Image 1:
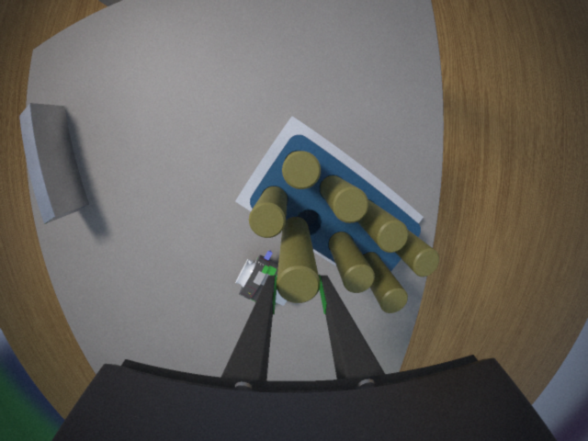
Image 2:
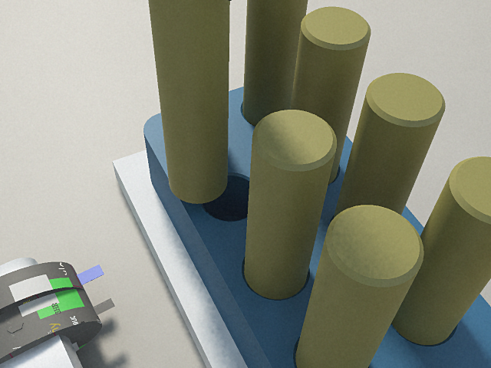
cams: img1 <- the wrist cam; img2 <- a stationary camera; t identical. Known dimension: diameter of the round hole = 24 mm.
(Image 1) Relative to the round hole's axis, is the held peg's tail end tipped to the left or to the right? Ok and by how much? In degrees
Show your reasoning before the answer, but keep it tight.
Leading end at [295, 228]
50 mm back along its center line: [296, 249]
If it were straight, that would be at [296, 249]
The difference has a component of 0.0 px to the left
At about 1.37 px/mm, that's 0.0 / 1.37 = 0.0 mm
Its tail end leans asin(0.0 / 50) = 0° that way
Answer: 0 degrees
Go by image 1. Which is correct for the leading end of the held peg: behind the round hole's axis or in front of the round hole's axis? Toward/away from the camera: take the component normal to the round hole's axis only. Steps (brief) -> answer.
Image 1: leading end at [295, 228], round hole at [308, 222]
Image 2: leading end at [198, 182], round hole at [230, 196]
Let g be the gap along the axis, d the offset away from image 1's camera, and s the offset to the right in image 1
s ≈ -13.2 mm
In image 1 it looks 2.7 mm out along the axis: 0.29 g + 0.95 d + 0.09 s = 2.7
In image 2 it looks 5.4 mm out along the axis: 0.61 g - 0.74 d - 0.27 s = 5.4
Solving: g = 5.8 mm, d = 2.3 mm
Answer: behind
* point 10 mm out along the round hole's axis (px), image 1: [309, 225]
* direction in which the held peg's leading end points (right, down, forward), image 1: [-0.01, -0.27, 0.96]
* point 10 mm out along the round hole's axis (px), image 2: [230, 180]
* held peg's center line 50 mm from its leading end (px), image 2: [193, 89]
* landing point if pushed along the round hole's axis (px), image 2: [198, 191]
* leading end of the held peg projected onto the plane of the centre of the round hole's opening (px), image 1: [295, 226]
